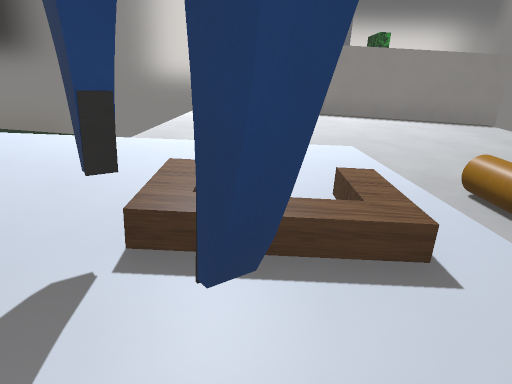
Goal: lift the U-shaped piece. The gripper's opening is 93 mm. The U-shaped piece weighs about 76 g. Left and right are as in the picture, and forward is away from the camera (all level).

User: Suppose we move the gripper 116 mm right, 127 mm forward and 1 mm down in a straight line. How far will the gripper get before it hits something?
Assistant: All the way
